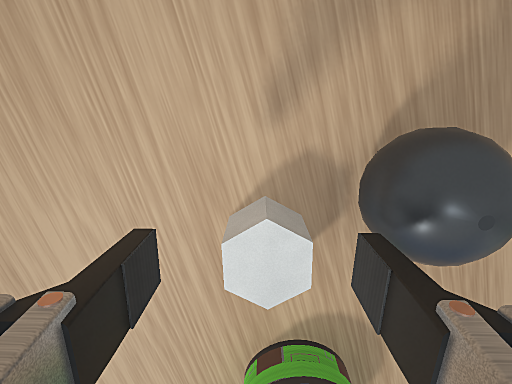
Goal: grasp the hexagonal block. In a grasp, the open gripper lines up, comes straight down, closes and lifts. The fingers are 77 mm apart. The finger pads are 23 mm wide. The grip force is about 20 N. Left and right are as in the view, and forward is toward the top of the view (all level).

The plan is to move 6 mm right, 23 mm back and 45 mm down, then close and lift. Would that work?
Yes

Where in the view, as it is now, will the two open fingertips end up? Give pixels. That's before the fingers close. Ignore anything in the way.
(200, 251) and (332, 254)

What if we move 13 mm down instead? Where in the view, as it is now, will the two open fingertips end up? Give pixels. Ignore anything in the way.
(169, 241) and (344, 244)

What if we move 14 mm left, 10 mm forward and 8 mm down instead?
(129, 223) and (315, 226)

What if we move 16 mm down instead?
(171, 238) and (342, 241)

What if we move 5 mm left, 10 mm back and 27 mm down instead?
(169, 245) and (322, 248)
